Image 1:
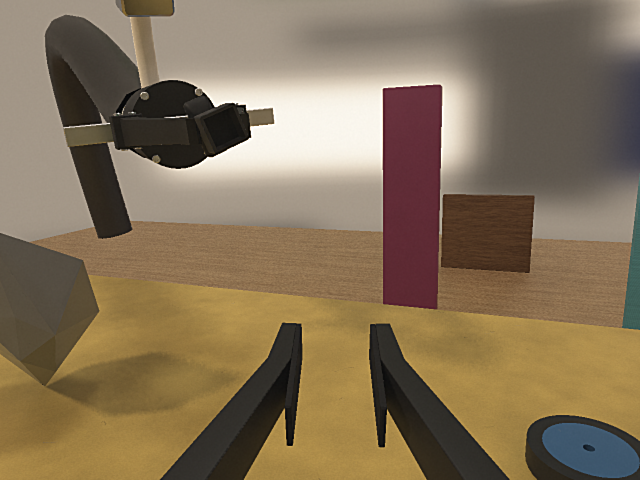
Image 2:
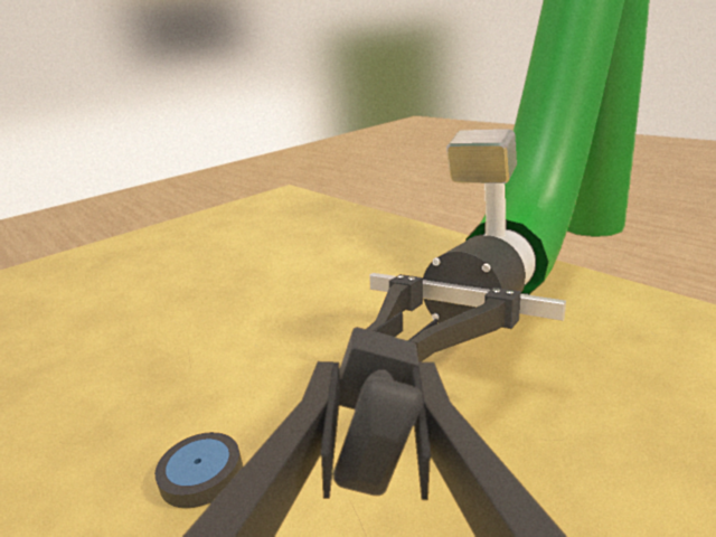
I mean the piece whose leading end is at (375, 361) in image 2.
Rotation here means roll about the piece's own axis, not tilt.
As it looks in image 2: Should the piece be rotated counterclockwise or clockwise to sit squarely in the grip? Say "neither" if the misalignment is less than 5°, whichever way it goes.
counterclockwise
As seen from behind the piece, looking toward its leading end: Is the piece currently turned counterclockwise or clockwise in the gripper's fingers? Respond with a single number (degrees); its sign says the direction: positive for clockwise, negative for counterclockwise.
17
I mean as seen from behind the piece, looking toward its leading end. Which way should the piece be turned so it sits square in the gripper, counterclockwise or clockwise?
counterclockwise
